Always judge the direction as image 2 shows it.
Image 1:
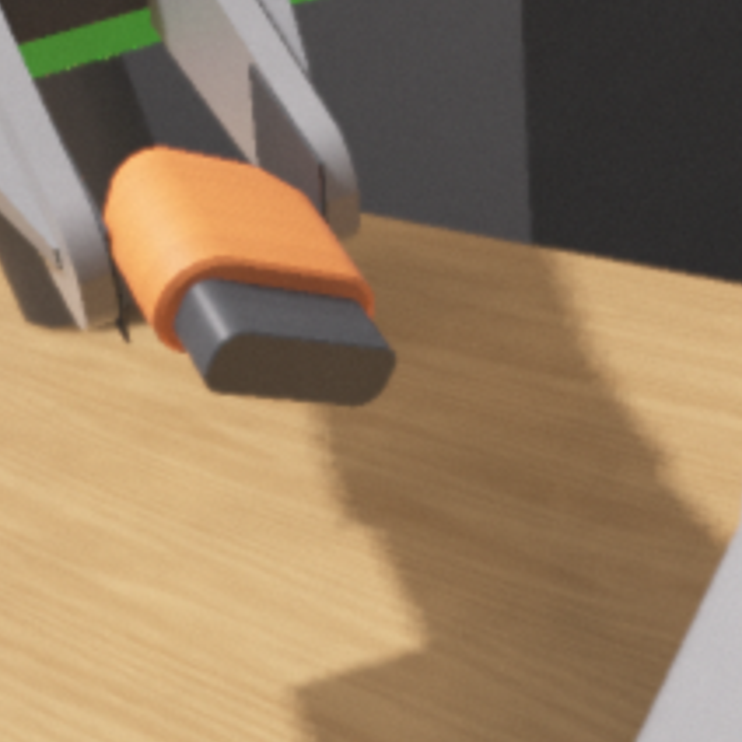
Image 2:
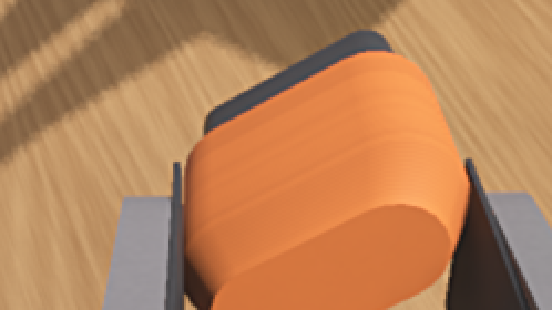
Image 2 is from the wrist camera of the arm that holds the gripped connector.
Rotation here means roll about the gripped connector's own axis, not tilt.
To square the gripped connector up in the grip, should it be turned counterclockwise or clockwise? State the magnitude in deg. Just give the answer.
Clockwise, 31°
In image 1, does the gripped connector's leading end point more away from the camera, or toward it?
Toward
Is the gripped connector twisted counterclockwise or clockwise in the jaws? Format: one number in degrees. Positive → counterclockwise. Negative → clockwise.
31
